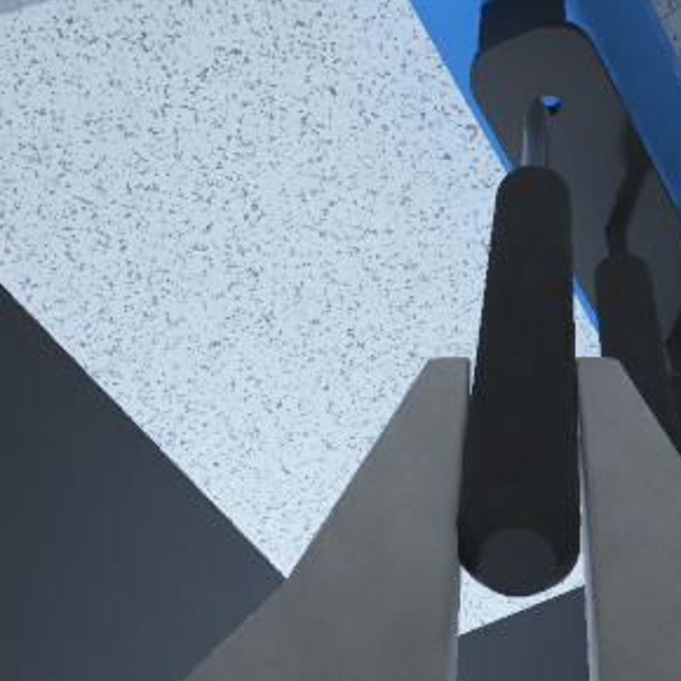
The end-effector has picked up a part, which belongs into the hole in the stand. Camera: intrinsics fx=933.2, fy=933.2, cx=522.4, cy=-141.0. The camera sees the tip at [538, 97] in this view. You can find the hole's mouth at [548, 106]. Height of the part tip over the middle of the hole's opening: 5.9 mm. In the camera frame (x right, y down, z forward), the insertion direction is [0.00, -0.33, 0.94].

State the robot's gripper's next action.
Swing the part's tail end 10.0° away from the camera, pivoting on its tip. Move the part 0.19 cm right and 0.57 cm away from the camera. Then guide it straight in.
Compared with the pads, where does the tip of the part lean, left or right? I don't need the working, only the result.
Right
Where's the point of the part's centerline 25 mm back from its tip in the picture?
[534, 168]
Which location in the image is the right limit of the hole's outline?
[560, 105]
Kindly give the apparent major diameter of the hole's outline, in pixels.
24
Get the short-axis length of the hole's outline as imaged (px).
20
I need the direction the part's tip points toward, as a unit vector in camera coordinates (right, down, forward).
[0.04, -0.16, 0.99]
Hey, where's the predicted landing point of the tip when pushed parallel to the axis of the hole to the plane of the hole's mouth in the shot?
[537, 79]
